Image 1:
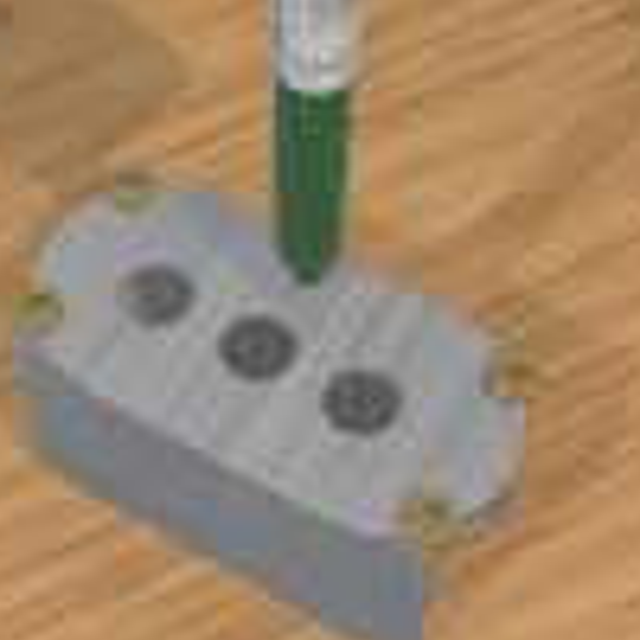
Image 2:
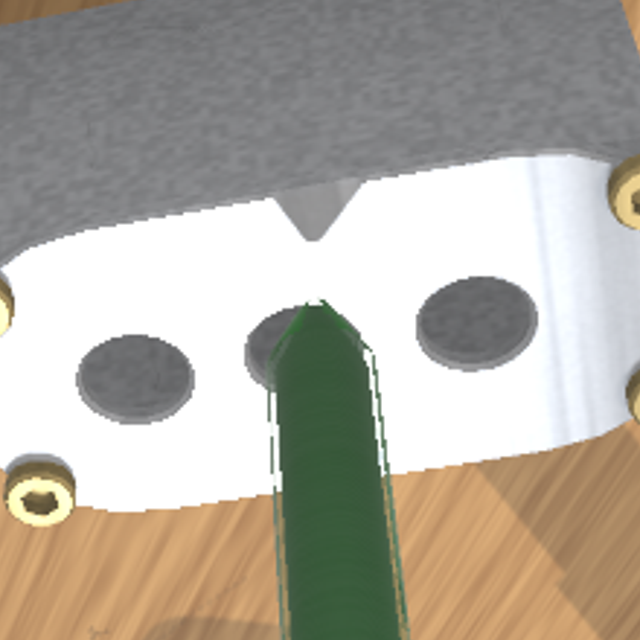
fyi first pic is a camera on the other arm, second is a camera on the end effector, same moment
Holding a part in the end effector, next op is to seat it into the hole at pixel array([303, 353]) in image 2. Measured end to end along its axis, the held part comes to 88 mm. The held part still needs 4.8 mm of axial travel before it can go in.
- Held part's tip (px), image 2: [315, 307]
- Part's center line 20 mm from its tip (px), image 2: [330, 475]

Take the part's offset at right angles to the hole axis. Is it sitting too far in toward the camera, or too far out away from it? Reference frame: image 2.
Too far in toward the camera

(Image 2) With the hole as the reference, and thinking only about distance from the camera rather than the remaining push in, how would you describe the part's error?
Closer to the camera than the target
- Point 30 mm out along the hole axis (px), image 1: [256, 208]
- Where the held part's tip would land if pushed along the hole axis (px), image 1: [307, 301]

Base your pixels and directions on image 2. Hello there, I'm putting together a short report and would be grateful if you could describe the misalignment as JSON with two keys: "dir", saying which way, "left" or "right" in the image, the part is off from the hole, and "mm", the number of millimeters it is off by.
{"dir": "right", "mm": 1.3}

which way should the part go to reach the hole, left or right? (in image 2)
left
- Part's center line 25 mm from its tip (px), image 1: [312, 164]

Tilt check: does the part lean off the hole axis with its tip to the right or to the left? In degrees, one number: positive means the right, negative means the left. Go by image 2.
0
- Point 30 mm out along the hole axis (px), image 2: [324, 609]
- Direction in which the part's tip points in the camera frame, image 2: [0.01, -0.64, 0.77]
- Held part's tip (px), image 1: [308, 281]
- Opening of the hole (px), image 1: [257, 344]
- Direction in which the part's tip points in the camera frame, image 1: [-0.02, 0.57, 0.82]
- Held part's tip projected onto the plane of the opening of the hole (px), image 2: [312, 271]
